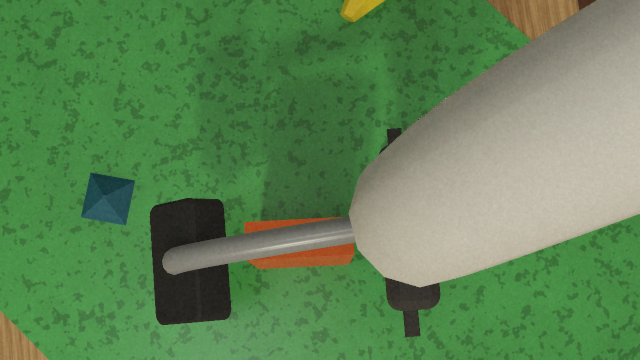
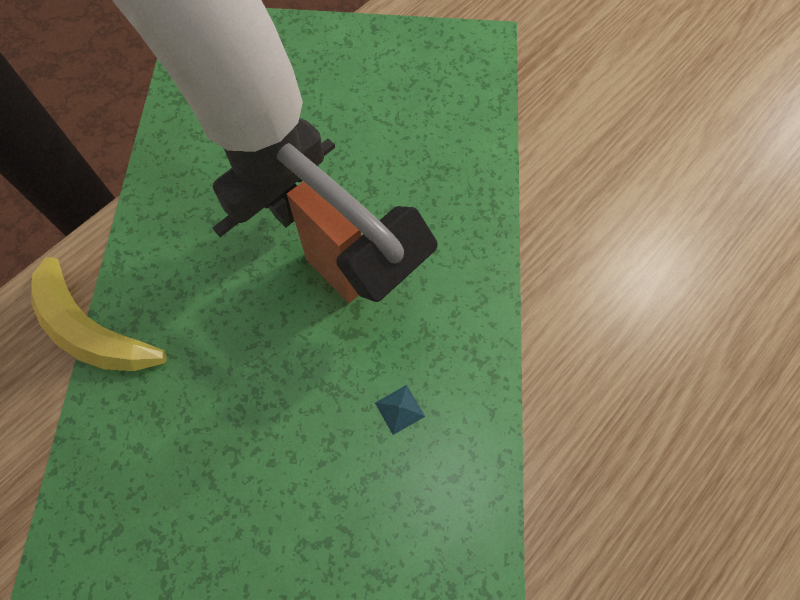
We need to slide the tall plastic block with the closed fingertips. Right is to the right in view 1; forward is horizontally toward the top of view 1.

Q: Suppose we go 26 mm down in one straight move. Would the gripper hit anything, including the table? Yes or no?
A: Yes
